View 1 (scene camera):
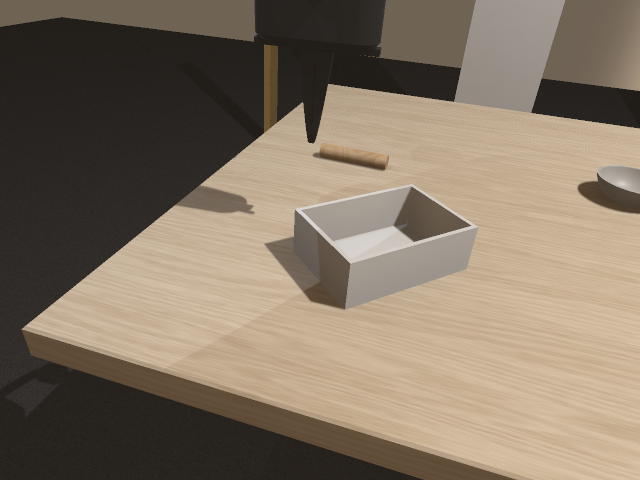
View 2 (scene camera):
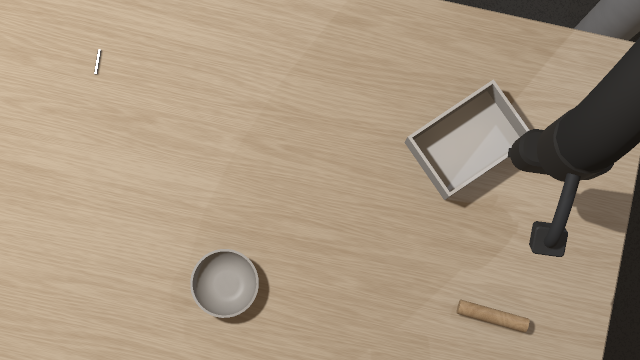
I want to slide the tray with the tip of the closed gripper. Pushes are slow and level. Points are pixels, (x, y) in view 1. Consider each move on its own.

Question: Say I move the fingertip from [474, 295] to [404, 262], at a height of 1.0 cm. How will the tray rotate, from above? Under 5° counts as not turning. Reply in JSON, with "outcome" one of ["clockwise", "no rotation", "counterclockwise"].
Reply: {"outcome": "no rotation"}

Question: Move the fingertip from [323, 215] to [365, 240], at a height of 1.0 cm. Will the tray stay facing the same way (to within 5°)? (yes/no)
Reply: yes

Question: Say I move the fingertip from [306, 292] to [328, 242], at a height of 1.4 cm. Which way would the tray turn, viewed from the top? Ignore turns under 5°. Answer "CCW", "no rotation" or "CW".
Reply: CW

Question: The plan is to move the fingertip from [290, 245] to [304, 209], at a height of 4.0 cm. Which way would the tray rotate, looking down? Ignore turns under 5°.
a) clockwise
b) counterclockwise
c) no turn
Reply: a

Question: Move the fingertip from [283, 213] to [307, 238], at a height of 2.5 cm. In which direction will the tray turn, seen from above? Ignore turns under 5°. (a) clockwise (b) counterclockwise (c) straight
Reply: b

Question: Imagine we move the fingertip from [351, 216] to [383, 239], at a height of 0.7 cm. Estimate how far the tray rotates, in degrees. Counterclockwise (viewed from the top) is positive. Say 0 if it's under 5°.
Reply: -17
